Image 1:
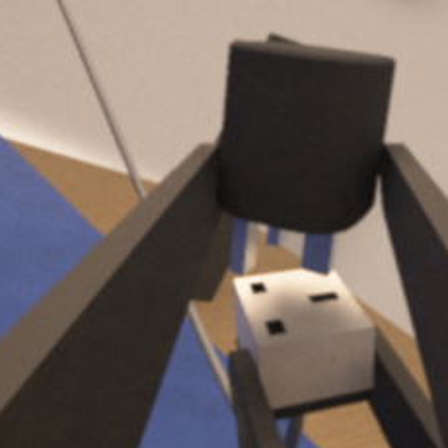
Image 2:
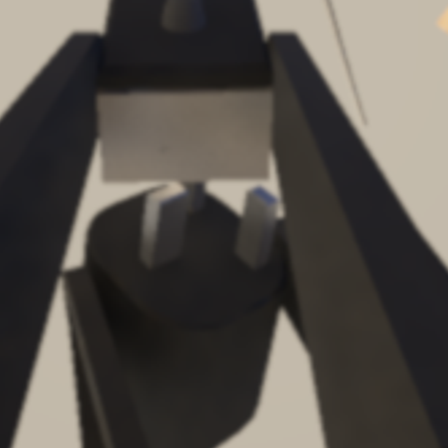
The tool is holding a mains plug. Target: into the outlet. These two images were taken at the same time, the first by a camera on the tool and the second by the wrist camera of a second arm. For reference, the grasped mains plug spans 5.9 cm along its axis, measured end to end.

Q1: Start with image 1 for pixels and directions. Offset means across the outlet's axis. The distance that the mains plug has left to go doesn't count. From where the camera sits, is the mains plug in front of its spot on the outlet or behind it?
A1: in front

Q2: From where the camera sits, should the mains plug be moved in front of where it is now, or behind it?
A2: behind

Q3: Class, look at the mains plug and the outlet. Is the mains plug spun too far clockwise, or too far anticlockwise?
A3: clockwise

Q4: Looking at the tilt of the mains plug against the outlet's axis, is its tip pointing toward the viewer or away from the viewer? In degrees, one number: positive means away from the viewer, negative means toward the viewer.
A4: -1.9

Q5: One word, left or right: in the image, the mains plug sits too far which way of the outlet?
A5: left

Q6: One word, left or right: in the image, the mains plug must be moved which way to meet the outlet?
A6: right
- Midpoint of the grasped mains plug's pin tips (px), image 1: (291, 264)
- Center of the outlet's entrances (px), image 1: (298, 301)
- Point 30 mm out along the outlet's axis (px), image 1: (298, 201)
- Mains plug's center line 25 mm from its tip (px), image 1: (301, 178)
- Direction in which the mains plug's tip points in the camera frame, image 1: [-0.12, 0.97, 0.21]
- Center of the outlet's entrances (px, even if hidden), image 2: (184, 128)
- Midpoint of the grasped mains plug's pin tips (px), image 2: (196, 180)
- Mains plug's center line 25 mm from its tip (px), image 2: (182, 270)
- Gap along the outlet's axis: 12.3 mm
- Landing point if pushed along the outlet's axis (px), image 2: (196, 131)
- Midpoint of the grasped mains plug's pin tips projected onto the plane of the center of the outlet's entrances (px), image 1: (291, 304)
